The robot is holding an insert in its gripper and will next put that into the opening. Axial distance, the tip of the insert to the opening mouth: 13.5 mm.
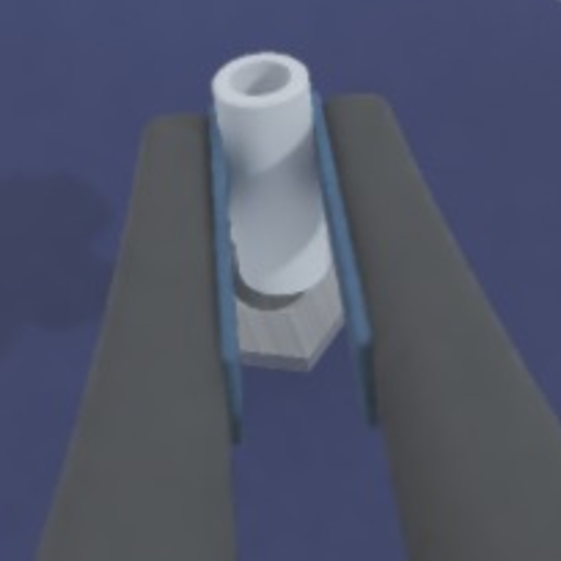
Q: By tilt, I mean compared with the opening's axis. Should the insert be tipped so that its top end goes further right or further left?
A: right
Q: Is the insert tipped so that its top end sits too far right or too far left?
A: left
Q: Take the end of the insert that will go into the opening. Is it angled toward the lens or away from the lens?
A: Toward the lens
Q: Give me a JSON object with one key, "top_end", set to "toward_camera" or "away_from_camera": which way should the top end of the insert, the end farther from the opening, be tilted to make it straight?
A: {"top_end": "toward_camera"}
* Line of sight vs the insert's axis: 51°
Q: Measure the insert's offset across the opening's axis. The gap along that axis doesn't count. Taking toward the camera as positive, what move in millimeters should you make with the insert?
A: -4.3 mm
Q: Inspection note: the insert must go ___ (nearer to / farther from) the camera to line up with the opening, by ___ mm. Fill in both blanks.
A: Farther from, 4.3 mm
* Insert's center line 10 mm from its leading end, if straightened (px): (281, 223)
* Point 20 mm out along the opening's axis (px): (261, 187)
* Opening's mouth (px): (268, 264)
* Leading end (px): (284, 264)
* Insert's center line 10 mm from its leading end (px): (271, 163)
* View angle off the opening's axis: 17°
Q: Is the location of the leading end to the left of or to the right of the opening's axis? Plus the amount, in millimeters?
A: 1.4 mm right
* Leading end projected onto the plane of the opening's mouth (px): (287, 310)
